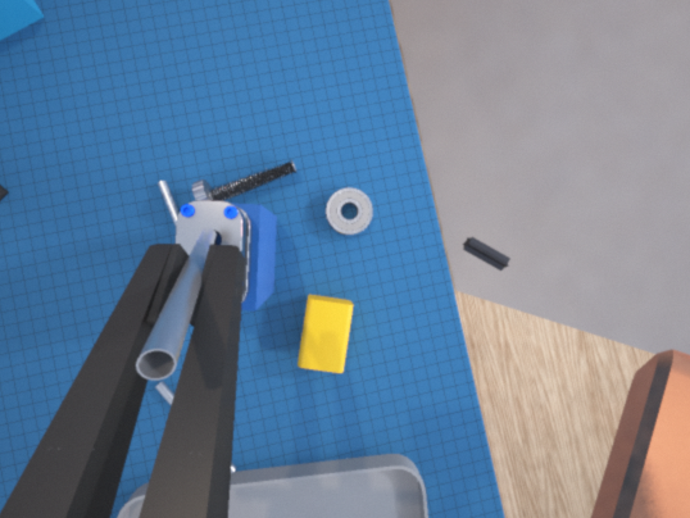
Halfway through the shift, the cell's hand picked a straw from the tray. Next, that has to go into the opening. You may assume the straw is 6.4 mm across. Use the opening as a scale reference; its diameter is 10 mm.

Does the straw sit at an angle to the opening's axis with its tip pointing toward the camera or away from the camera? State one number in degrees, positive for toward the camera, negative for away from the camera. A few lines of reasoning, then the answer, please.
Tip at (208, 234)
50 mm back along its center line: (190, 280)
If it were straight, that would be at (146, 228)
The difference has a component of 42.8 px toward the camera
At about 3.62 px/mm, that's 42.8 / 3.62 = 11.8 mm
Its rear end leans asin(11.8 / 50) = 14° that way, so its tip points away from the camera
=> -14
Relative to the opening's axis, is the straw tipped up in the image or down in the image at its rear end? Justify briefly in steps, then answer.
Tip at (208, 234)
50 mm back along its center line: (190, 280)
If it were straight, that would be at (146, 228)
The difference has a component of 49.2 px down in the image
At about 3.56 px/mm, that's 49.2 / 3.56 = 13.8 mm
Its rear end leans asin(13.8 / 50) = 16° that way, so its tip points up in the image
=> Down
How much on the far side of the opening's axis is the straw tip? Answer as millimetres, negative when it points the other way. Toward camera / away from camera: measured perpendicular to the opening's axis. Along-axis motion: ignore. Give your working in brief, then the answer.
Tip at (208, 234), opening at (211, 239)
Gap along the axis ≈ 12.0 mm
Pushed straight in, it lands at (216, 235)
Its miss has a component of 4.9 px toward the camera
Scale that way ≈ 2.15 px/mm
Offset = 4.9 / 2.15 = 2.3 mm
=> -2.3
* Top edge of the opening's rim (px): (212, 229)
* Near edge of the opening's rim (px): (222, 240)
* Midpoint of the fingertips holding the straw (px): (199, 249)
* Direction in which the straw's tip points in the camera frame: [-0.26, -0.26, 0.93]
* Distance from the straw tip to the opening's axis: 3.2 mm
